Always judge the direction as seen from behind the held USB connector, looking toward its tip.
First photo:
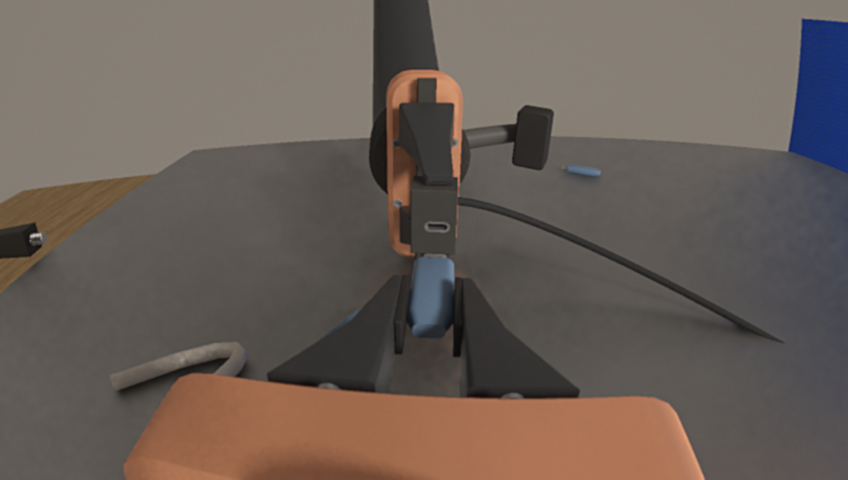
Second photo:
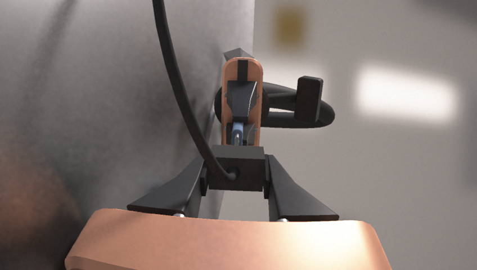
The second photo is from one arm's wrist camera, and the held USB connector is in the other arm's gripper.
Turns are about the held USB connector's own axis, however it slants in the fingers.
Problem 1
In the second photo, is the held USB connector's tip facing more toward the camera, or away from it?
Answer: Toward
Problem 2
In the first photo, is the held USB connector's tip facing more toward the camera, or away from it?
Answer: Away
